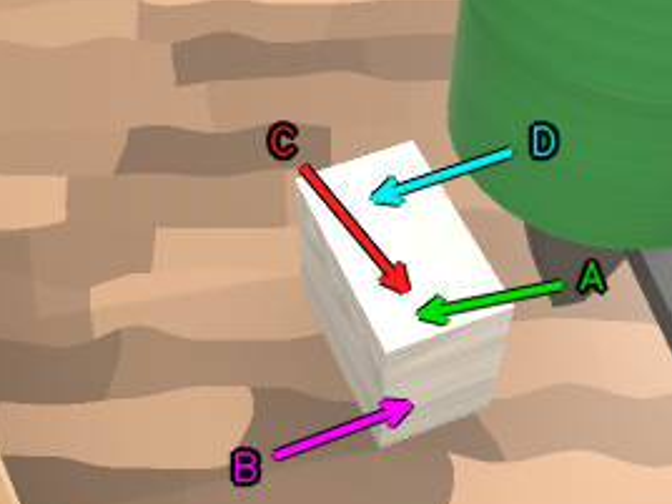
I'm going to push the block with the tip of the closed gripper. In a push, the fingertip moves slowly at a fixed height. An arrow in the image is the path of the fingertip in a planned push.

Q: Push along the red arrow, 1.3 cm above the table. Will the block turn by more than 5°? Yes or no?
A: Yes
